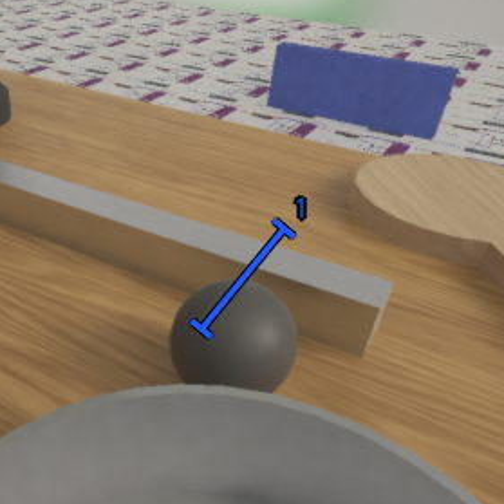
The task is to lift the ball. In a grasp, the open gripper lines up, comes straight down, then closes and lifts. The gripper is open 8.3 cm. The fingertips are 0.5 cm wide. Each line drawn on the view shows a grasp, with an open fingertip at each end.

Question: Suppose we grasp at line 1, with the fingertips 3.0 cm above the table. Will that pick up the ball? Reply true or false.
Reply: false
